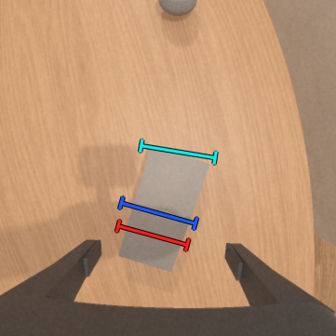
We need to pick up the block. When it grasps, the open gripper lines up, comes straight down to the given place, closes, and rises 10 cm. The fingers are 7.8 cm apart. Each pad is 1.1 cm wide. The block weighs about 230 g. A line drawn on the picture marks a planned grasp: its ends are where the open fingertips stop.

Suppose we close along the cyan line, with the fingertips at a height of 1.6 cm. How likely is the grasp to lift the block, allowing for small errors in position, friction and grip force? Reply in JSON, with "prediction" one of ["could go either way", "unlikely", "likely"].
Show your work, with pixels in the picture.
Open fingertips: [141, 145] and [215, 157]
Way in: clear.
The fingers overlap it by 2.0 cm from their tips.
They meet a corner or a slope.
That's too steep for friction to hold.
Answer: {"prediction": "unlikely"}
